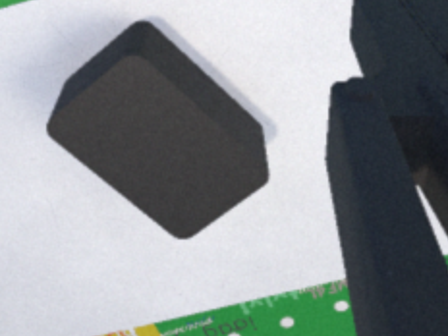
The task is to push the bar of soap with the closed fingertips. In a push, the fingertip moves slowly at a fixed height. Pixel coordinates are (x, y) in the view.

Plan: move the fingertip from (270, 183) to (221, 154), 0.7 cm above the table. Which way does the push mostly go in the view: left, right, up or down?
left

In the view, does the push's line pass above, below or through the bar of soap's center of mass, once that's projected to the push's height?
Through it

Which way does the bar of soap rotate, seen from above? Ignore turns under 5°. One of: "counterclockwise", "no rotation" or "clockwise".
no rotation
